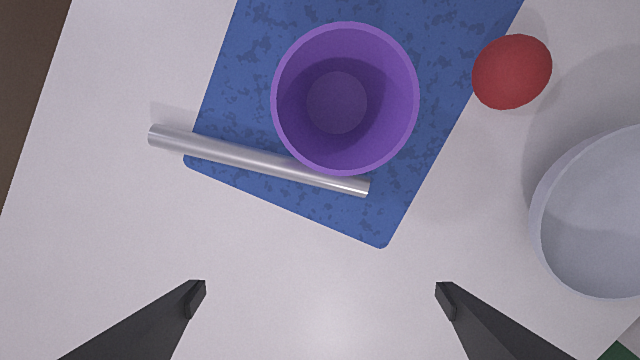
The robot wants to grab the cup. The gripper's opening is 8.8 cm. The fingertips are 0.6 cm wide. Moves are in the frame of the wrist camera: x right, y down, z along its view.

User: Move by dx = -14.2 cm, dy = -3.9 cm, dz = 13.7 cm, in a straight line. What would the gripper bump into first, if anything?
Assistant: Nothing

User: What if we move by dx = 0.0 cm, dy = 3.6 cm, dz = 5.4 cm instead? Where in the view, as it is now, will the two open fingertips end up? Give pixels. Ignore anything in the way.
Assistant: (242, 315) and (398, 317)

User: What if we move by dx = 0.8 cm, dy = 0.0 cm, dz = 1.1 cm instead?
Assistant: (236, 277) and (444, 278)

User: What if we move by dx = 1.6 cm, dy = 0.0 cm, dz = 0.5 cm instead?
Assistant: (249, 282) and (469, 284)

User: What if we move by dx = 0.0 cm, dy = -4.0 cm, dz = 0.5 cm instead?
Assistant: (211, 181) and (429, 183)
